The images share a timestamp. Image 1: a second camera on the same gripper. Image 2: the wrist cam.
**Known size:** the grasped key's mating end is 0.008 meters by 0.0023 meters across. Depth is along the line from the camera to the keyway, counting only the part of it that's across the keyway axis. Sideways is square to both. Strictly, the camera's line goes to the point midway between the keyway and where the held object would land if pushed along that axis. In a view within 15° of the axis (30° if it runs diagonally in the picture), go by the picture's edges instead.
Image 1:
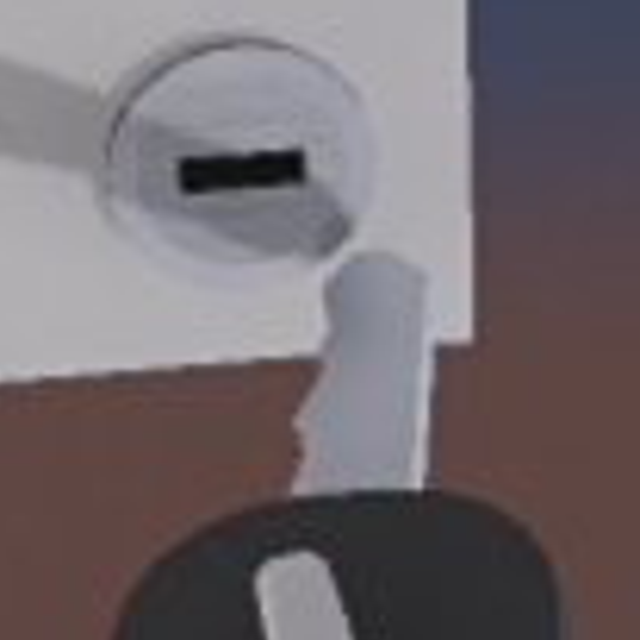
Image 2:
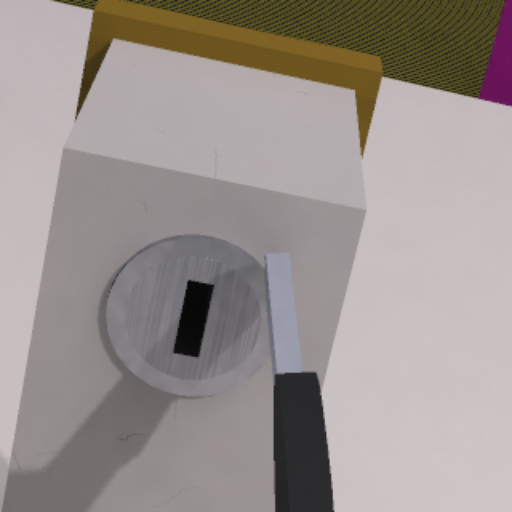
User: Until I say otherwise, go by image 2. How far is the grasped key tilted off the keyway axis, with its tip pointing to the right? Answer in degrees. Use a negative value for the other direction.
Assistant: -6

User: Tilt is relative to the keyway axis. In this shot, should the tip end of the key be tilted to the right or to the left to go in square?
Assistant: It should be tilted to the right.

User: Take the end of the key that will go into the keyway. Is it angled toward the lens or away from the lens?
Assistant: Toward the lens

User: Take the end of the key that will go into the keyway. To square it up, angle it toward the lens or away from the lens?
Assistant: Away from the lens

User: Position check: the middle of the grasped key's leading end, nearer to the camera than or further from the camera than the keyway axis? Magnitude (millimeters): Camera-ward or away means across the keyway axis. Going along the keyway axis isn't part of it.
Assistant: 7.5 mm nearer

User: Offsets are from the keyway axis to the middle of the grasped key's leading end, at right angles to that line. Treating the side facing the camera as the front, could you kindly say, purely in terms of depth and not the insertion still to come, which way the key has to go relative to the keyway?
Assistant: Toward the back

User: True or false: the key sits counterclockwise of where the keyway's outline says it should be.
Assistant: True.

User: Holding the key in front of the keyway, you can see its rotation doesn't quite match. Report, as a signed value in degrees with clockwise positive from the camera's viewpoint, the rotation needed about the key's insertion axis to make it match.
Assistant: +12 degrees

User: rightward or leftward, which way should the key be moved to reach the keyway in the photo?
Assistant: leftward

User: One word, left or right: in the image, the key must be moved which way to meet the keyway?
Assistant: left
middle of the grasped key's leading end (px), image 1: [374, 264]
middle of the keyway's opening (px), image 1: [242, 171]
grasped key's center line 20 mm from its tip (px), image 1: [353, 474]
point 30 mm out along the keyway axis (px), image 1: [322, 428]
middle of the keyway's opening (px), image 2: [193, 319]
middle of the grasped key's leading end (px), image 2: [275, 265]
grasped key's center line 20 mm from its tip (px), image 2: [289, 404]
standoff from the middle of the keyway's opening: 1.4 mm
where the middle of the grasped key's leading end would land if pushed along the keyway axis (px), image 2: [276, 260]
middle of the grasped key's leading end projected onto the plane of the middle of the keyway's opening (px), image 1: [369, 253]

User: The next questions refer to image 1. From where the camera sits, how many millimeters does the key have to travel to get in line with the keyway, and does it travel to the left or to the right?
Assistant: 6.2 mm, to the left

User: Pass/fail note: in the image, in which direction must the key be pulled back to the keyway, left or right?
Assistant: Left

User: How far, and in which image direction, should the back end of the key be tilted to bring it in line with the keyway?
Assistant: 16° to the right

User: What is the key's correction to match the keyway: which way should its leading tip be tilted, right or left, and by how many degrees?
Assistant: Left, 16 degrees
